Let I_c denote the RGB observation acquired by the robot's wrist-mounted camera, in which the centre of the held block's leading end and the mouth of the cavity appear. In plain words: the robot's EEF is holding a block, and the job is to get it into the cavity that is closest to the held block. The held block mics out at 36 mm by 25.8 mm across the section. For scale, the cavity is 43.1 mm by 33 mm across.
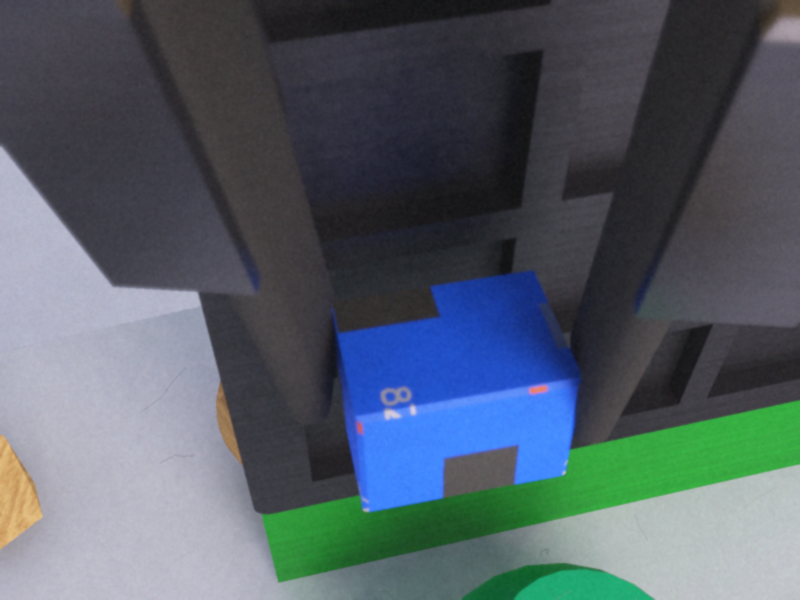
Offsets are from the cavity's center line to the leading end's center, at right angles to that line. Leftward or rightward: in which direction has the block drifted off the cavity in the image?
Rightward

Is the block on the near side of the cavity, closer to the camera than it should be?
Yes

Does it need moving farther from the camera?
Yes.

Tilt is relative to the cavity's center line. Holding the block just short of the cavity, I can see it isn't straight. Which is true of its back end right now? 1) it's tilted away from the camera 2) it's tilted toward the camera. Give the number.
2

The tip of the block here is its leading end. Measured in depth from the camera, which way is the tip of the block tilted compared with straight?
Away from the camera

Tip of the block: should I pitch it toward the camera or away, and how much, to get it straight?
Toward, 6°
